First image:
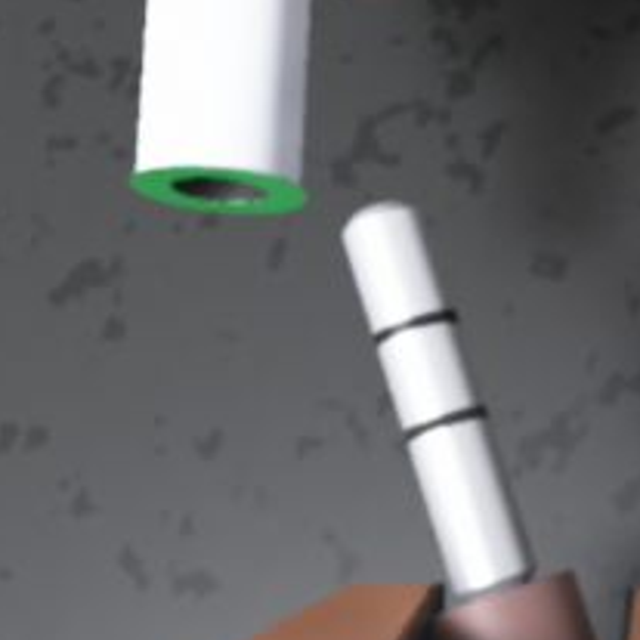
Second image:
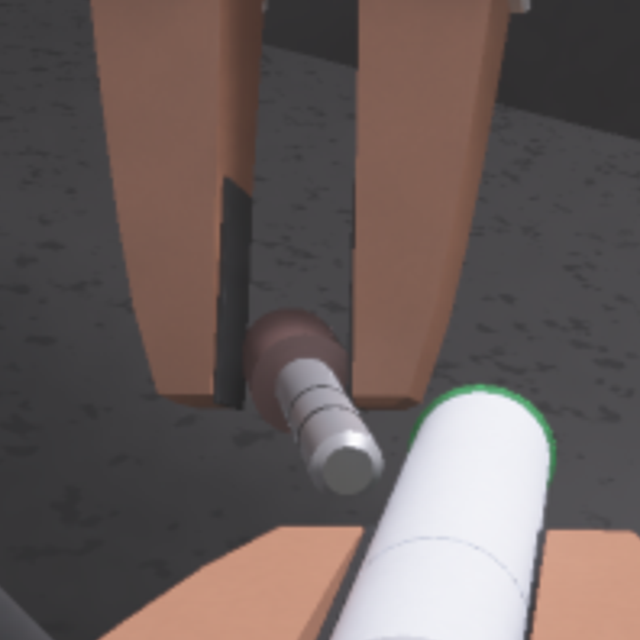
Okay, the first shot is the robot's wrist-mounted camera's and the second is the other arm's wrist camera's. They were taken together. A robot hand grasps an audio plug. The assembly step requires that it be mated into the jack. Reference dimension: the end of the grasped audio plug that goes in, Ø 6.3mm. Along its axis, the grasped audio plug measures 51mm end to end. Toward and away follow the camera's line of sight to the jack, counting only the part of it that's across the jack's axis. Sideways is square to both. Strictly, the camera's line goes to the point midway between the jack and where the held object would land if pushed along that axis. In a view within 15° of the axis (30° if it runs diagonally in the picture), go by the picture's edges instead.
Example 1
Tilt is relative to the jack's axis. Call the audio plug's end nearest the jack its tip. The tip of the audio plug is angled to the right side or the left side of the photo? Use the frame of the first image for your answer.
It is angled to the left side.
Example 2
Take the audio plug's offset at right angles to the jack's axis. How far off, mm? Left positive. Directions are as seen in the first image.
-11.8 mm
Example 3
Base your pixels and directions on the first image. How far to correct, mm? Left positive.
11.8 mm
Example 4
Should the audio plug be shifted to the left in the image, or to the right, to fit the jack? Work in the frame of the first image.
It should be shifted to the left.
